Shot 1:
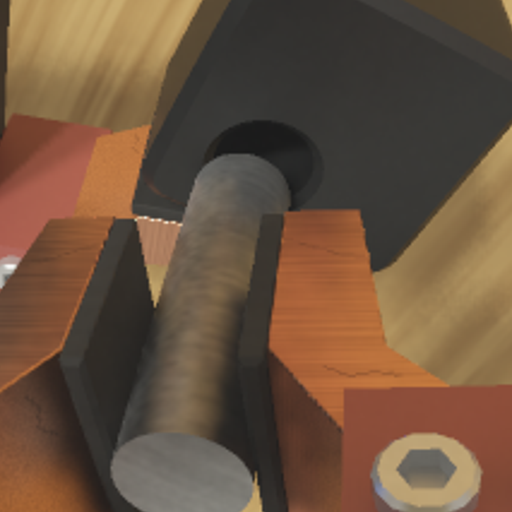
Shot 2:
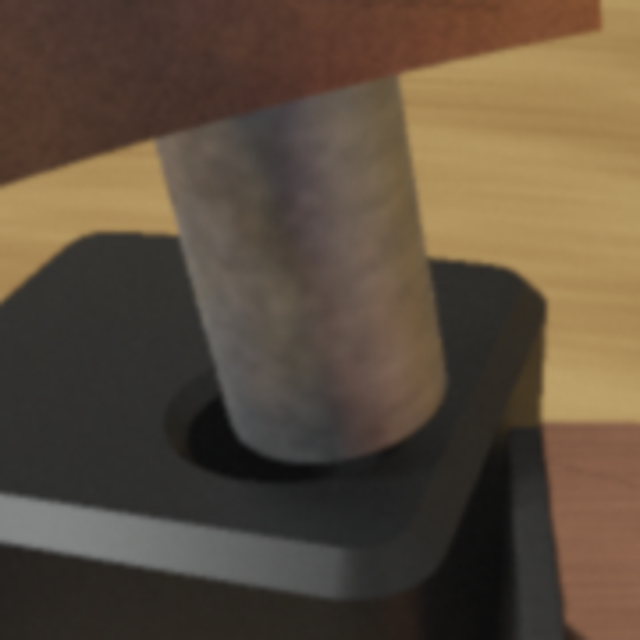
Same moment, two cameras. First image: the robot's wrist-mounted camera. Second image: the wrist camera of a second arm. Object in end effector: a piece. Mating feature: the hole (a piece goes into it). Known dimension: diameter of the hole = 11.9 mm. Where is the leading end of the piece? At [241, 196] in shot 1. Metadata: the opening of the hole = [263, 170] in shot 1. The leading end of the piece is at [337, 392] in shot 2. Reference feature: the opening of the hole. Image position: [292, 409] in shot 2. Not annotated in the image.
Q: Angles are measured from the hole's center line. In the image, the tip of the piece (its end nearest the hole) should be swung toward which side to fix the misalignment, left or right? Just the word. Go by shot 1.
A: left

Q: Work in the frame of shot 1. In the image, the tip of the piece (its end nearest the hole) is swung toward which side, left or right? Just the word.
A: right

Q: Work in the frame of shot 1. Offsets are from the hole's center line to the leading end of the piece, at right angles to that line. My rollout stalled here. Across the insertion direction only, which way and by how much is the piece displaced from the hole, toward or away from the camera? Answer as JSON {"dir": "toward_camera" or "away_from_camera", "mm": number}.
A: {"dir": "away_from_camera", "mm": 2.4}

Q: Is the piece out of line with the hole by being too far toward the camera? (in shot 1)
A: No

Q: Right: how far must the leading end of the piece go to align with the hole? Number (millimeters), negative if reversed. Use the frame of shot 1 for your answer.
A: 2.3

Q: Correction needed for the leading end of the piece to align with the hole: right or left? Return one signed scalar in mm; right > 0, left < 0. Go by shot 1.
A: 2.3

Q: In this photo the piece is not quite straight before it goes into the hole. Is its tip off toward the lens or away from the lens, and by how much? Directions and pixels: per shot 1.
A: Away from the lens, 8°

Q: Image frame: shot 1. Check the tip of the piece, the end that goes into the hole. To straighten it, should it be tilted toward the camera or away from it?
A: Toward the camera

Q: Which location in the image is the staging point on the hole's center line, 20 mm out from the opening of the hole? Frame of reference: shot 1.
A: [256, 294]

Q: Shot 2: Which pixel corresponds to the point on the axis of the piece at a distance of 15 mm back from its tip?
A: [280, 131]

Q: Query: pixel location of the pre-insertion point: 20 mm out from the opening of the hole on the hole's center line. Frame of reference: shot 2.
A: [269, 49]

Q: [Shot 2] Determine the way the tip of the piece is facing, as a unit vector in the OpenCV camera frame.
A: [0.12, 0.71, 0.69]

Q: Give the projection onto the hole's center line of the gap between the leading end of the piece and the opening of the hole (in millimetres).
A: 2.2 mm

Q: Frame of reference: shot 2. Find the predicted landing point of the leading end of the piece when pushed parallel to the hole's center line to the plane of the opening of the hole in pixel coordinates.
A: [339, 427]

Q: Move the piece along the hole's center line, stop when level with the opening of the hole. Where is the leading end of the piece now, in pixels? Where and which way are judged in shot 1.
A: [242, 184]

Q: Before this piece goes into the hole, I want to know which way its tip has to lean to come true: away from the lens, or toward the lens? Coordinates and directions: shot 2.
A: Toward the lens
